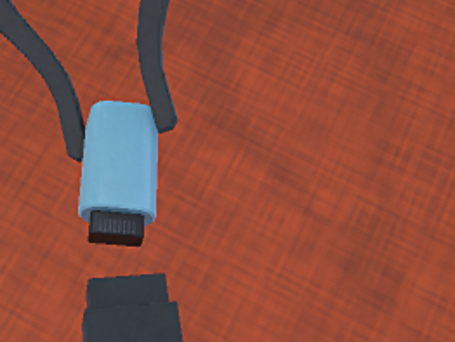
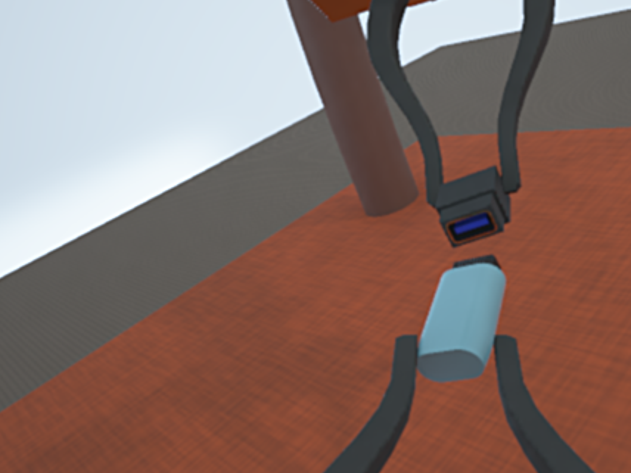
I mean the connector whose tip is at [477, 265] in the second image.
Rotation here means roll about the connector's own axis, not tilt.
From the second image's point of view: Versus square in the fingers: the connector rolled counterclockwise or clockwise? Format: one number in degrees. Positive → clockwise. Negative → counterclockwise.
-25
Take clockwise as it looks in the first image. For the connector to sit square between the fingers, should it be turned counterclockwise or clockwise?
Counterclockwise
